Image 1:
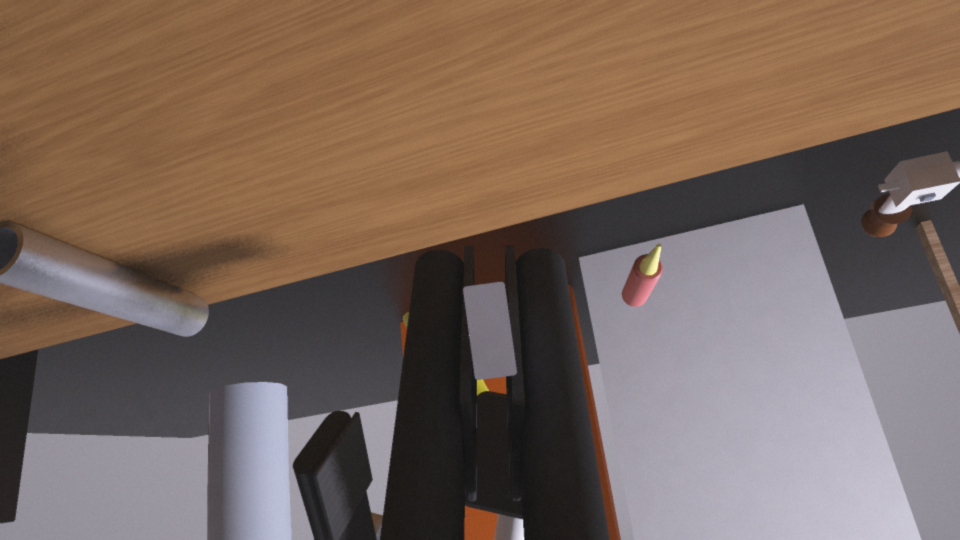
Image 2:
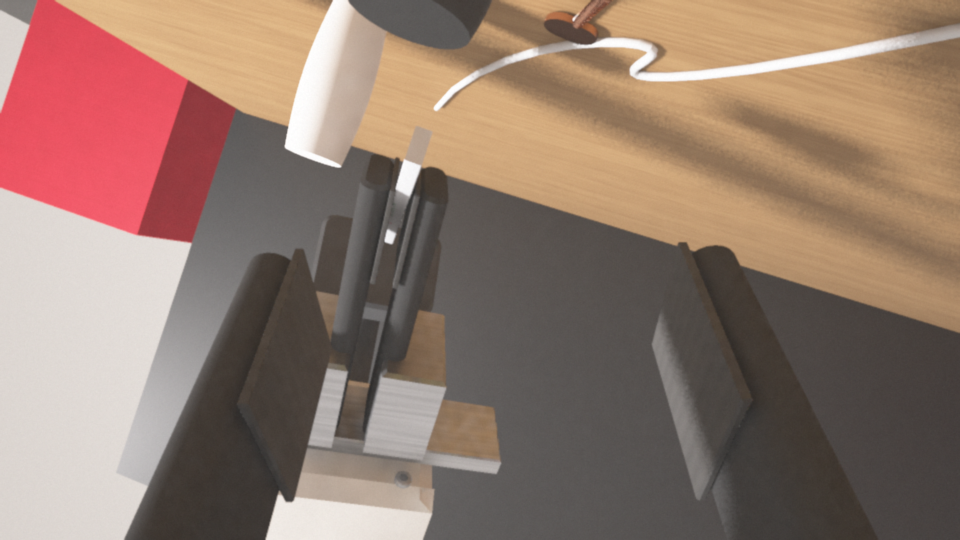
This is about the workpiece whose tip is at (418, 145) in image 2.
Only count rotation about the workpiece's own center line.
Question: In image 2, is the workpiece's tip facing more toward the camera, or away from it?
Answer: Toward
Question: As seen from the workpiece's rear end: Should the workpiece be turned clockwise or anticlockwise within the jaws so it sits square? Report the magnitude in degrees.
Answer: 7 degrees clockwise
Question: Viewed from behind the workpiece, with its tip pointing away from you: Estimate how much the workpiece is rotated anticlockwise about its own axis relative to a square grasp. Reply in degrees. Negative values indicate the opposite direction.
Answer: 7
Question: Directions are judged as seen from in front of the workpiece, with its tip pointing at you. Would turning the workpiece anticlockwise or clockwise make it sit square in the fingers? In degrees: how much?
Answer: 7 degrees anticlockwise
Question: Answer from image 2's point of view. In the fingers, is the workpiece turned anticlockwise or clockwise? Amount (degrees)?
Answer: 7 degrees clockwise
